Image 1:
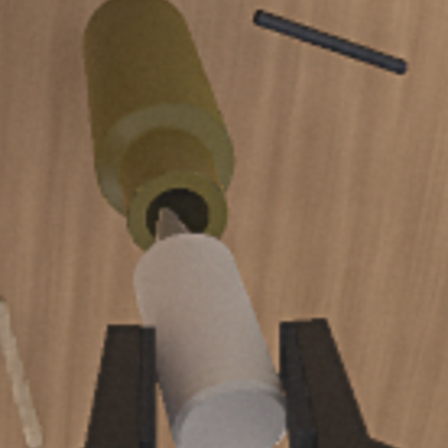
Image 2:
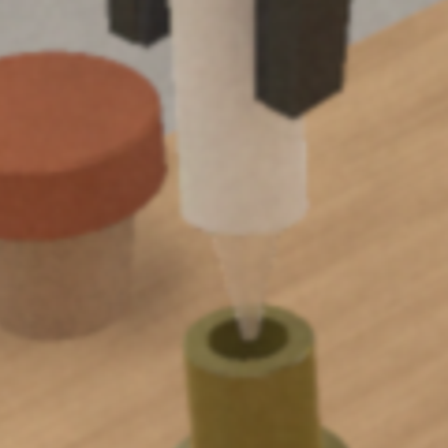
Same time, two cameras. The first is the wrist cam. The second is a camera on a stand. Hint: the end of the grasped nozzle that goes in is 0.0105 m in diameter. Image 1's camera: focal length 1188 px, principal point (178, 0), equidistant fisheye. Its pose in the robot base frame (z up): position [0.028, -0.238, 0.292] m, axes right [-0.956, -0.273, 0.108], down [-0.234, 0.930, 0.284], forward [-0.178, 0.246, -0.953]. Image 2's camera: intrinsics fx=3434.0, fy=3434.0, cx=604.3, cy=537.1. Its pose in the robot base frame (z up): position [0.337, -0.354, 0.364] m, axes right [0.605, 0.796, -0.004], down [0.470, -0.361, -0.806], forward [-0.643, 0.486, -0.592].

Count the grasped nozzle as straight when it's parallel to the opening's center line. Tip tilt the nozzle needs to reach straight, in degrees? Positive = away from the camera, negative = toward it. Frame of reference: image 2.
+8°
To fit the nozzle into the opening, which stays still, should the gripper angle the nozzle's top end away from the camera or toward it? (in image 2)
Angle the top end 8 degrees toward the camera.
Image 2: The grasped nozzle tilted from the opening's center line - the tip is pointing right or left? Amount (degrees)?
2° left
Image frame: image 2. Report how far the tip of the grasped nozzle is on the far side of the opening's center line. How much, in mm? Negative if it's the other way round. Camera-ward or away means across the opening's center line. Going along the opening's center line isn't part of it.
-3.5
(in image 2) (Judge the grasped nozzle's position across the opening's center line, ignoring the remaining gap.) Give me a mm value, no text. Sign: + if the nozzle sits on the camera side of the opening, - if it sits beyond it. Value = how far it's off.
3.5
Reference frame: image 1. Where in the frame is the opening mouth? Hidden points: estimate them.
(177, 217)
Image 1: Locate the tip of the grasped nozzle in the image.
(164, 212)
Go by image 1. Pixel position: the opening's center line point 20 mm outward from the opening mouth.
(190, 270)
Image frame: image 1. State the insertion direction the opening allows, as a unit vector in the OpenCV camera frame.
[-0.11, -0.28, 0.95]
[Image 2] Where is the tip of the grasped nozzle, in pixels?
(249, 336)
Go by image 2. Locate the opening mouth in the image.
(248, 338)
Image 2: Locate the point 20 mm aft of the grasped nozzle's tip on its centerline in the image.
(244, 204)
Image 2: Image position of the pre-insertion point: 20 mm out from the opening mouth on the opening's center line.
(238, 216)
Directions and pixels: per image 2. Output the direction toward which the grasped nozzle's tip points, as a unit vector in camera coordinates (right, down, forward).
[-0.01, 0.88, 0.47]
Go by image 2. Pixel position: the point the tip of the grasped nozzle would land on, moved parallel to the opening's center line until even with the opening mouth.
(250, 351)
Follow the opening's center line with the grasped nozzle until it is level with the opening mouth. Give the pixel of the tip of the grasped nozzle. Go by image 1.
(163, 206)
